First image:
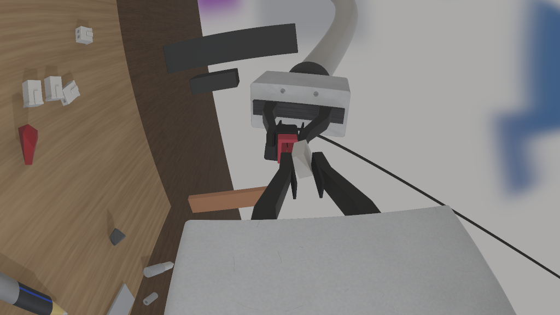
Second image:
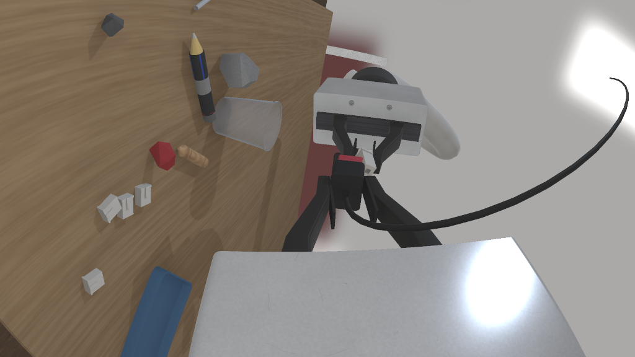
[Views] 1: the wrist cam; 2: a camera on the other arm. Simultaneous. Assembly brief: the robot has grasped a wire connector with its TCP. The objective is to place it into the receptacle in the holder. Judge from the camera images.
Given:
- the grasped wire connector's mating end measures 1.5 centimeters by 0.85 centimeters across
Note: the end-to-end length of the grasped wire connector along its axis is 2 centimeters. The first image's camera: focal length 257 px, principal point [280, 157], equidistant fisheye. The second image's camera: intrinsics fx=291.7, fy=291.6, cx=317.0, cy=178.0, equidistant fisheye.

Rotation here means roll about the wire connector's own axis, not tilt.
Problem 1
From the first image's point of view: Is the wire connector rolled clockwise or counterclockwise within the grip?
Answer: counterclockwise
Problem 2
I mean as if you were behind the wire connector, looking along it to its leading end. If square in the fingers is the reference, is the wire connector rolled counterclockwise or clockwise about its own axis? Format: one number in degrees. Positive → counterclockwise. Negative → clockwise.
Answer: 24.8
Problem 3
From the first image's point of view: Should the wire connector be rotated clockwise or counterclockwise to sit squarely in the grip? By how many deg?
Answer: 24.8 degrees clockwise
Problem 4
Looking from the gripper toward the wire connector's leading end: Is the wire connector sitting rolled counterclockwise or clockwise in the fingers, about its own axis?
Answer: counterclockwise
